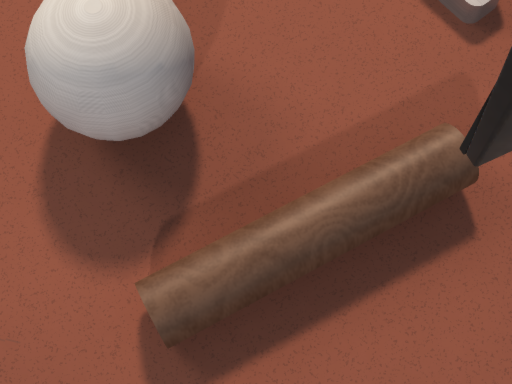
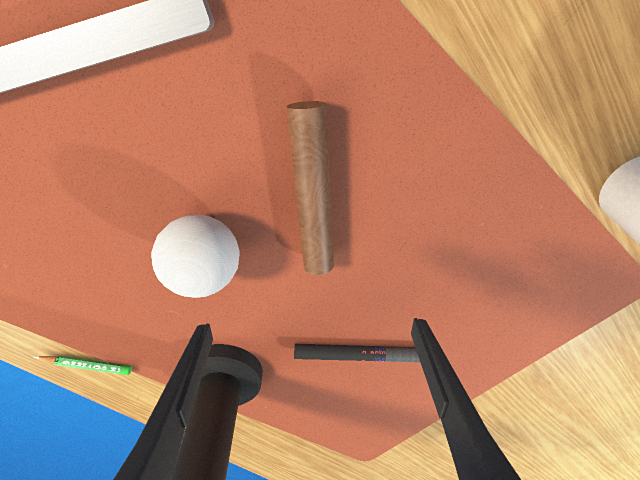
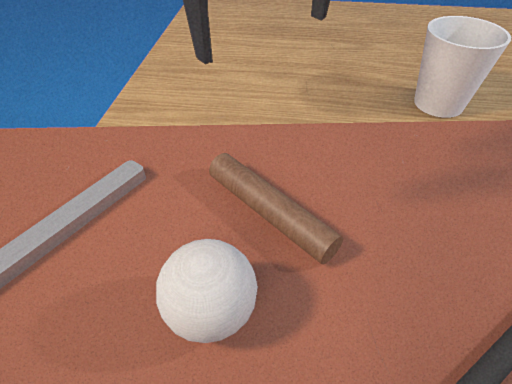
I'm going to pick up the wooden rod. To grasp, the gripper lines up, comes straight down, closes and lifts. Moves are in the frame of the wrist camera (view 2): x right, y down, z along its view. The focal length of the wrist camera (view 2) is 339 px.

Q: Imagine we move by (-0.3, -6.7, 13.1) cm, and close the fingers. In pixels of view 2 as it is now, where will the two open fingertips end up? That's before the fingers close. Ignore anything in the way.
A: (260, 203) and (364, 201)

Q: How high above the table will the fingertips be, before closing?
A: 1.1 cm

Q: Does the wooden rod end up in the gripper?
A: Yes

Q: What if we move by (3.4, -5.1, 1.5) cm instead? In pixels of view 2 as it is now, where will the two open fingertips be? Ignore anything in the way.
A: (296, 211) and (476, 208)

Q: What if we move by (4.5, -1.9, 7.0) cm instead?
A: (319, 269) and (453, 266)

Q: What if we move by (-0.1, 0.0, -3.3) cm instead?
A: (176, 359) and (438, 351)

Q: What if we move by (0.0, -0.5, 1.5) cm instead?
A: (221, 311) and (403, 306)

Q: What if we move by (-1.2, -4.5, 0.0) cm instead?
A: (182, 222) and (383, 218)

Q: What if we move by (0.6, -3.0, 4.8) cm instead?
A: (250, 254) and (400, 251)

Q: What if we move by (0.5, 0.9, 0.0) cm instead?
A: (223, 351) and (423, 346)

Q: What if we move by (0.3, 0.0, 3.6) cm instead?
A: (240, 312) and (399, 308)
